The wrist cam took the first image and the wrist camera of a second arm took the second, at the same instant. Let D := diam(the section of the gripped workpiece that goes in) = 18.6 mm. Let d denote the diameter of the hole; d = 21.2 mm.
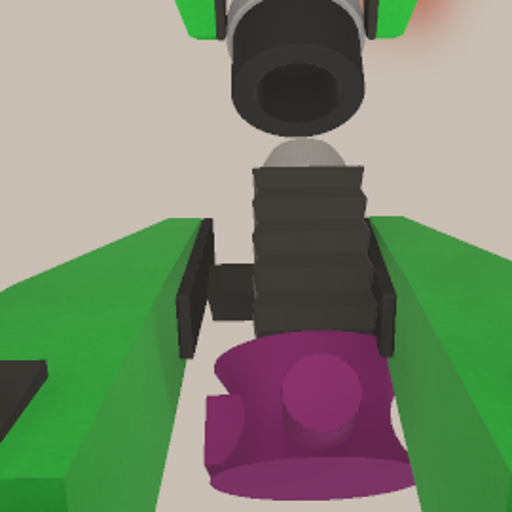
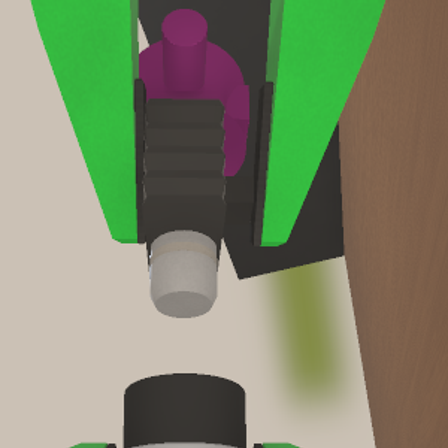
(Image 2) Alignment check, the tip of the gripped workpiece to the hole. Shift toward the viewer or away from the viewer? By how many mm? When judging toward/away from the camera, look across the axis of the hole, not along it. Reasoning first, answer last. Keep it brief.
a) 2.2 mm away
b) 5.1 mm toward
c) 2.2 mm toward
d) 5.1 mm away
Image 2: tip at [183, 305], hole at [184, 393]
Image 1: tip at [303, 160], hole at [298, 96]
Let g be the gap along the axis, d the offset away from image 2's camera, and s the offset to the right in image 2
s ≈ -0.3 mm
In image 2 it looks 24.0 mm out along the axis: 0.95 g - 0.31 d = 24.0
In image 1 it looks 14.0 mm out along the axis: 0.74 g + 0.68 d - 0.03 s = 14.0
Solving: g = 23.6 mm, d = -5.1 mm
=> d
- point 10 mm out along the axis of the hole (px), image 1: [299, 127]
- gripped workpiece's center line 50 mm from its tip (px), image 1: [312, 378]
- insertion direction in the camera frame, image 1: [-0.03, -0.86, 0.52]
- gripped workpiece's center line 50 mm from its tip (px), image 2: [183, 147]
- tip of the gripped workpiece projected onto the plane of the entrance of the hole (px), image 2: [183, 387]
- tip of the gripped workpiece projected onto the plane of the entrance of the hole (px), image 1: [299, 81]
